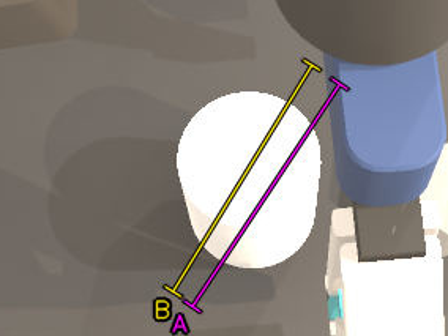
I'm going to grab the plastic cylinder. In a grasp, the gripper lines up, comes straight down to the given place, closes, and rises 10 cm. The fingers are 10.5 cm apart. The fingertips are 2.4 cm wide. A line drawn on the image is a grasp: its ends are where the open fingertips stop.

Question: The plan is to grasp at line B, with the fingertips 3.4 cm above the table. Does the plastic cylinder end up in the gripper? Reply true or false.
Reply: true
